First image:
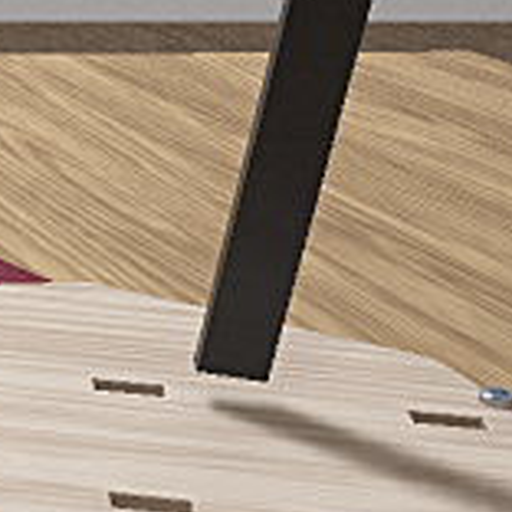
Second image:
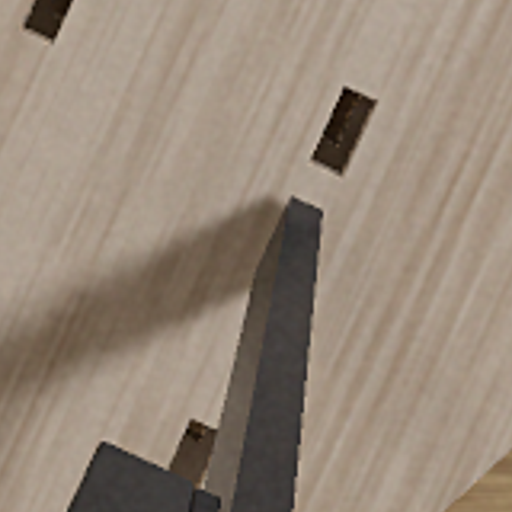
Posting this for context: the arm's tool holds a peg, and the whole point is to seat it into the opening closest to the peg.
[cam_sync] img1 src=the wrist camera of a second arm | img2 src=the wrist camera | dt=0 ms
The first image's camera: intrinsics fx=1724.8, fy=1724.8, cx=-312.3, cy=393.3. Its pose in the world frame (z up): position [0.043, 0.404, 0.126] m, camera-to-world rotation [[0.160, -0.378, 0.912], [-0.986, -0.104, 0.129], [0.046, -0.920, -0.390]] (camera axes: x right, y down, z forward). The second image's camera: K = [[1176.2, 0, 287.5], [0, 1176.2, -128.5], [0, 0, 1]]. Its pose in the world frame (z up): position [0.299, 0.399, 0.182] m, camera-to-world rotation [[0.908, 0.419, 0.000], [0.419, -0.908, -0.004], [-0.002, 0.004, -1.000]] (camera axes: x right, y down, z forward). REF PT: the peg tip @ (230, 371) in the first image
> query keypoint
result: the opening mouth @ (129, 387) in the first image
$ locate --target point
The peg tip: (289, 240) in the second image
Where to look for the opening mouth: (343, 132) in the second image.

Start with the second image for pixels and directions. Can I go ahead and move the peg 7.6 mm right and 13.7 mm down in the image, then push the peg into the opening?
No. That move goes the wrong way. Tilt the peg's rear end 4° right and 2° up in the image, pivoting on its tip. Move the peg 7.6 mm right and 13.7 mm up in the image. Then guide it straight in.
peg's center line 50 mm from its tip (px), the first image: (306, 78)
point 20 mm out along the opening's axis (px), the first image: (147, 275)
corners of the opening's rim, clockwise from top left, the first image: (93, 378), (164, 385), (166, 396), (94, 389)
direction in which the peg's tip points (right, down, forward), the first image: [-0.10, 0.90, 0.43]
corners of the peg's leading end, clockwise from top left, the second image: (290, 195), (323, 210), (287, 285), (255, 270)
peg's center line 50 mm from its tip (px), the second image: (256, 428)
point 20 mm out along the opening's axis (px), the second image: (350, 168)
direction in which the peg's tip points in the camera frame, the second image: [0.06, -0.04, 1.00]
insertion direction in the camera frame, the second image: [0.00, 0.00, 1.00]
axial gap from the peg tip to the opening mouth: 5.1 mm
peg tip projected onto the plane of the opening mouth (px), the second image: (289, 229)
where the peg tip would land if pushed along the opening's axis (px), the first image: (224, 399)
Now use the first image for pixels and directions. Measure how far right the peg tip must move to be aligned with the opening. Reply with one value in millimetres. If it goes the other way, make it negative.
-15.6
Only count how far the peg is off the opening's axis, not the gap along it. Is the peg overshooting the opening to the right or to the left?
right
